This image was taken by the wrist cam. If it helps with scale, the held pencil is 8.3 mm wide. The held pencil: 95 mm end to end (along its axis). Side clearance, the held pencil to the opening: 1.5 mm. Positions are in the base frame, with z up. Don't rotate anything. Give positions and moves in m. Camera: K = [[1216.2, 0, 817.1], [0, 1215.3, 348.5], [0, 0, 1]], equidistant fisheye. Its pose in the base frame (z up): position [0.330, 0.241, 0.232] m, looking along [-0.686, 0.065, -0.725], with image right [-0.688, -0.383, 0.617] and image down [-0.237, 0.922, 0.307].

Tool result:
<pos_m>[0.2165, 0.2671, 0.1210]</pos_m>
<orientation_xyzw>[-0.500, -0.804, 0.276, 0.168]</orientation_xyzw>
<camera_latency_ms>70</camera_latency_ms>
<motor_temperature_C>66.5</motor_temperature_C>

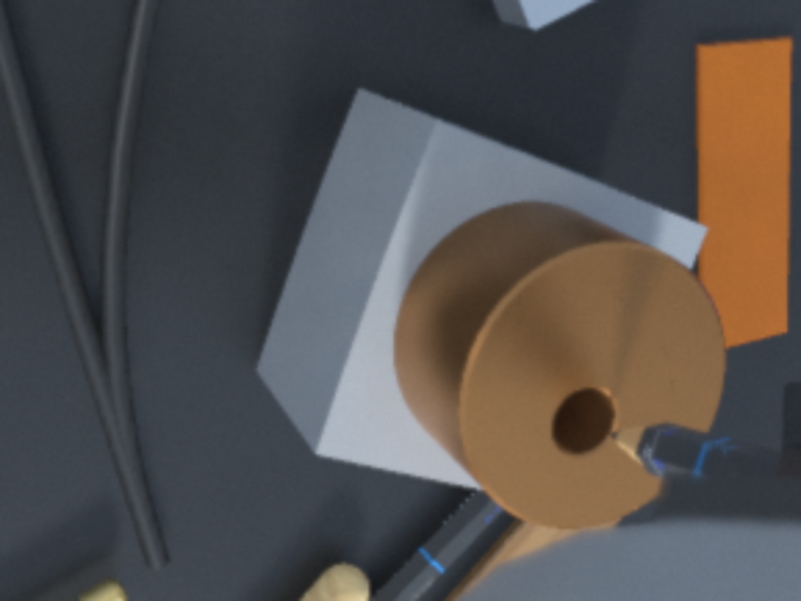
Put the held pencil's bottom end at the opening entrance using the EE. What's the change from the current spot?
[0.0045, -0.0005, -0.0019]
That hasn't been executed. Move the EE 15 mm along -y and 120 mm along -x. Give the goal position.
[0.0965, 0.2521, 0.1210]
